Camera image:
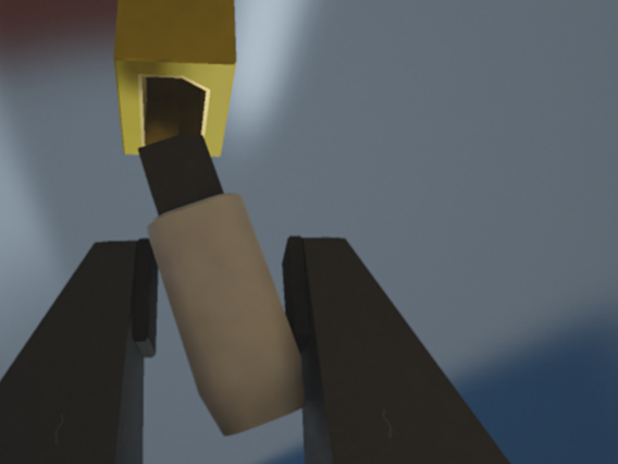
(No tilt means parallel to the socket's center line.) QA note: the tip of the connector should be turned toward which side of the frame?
Right
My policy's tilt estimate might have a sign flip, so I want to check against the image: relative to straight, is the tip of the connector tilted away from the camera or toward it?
The tip is tilted toward the camera.
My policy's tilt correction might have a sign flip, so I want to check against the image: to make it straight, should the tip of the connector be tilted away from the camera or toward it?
The tip should be tilted away from the camera.
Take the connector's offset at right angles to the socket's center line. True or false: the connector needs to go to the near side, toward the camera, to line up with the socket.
False
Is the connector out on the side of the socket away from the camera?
No
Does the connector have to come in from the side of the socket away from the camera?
No
